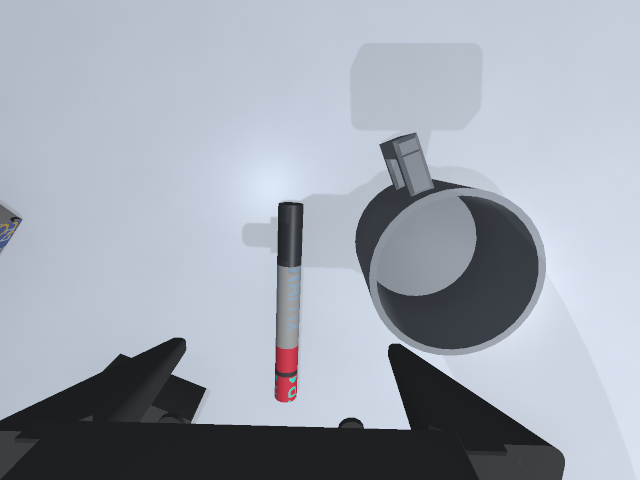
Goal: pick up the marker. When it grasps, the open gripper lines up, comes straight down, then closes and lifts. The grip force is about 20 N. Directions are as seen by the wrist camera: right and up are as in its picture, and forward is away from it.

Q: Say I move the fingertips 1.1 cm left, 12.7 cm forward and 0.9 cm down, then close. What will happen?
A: It's held firmly, and lifts cleanly.

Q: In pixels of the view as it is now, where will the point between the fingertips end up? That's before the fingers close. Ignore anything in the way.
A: (288, 306)

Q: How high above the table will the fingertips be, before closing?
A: 0.7 cm

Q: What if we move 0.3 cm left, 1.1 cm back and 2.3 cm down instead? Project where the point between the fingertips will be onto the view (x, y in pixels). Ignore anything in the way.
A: (274, 432)

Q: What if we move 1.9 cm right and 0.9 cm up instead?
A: (343, 321)

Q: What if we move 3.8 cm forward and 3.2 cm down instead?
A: (294, 395)

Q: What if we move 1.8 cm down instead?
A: (287, 401)

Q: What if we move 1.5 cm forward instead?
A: (290, 336)

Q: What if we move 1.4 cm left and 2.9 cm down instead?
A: (246, 433)

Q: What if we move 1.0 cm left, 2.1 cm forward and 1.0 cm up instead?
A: (266, 307)

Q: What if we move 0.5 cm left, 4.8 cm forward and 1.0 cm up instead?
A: (284, 297)
